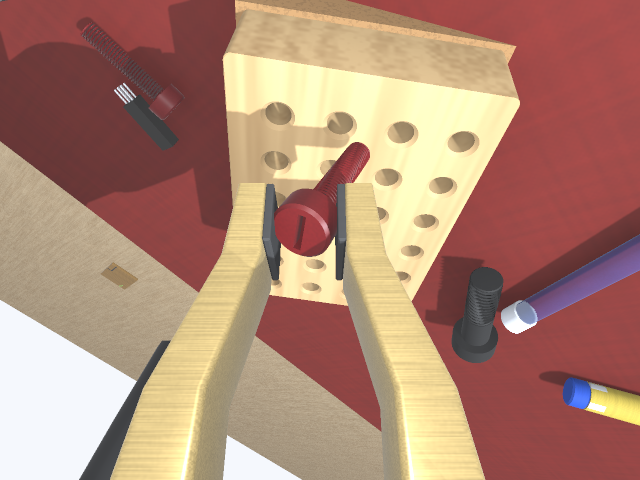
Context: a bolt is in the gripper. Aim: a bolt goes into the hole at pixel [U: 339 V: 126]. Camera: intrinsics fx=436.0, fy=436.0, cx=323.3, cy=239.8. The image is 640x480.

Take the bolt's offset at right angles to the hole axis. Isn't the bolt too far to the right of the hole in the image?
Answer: Yes
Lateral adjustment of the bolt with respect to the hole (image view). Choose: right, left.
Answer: Left
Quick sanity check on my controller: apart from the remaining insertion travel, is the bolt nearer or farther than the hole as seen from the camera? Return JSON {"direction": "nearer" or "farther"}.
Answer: {"direction": "farther"}
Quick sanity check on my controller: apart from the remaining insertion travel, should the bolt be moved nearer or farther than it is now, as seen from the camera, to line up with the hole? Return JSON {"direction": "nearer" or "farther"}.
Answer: {"direction": "nearer"}
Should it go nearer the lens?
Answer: Yes
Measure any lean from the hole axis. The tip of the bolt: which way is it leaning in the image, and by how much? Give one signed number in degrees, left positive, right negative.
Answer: -17.1°
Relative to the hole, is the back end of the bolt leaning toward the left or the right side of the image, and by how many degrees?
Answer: Toward the left side, 17.1 degrees
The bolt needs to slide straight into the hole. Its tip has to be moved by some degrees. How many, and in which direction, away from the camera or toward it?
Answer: 13.3 degrees, toward the camera.
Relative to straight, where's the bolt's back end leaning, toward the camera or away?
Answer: It's leaning toward the camera.
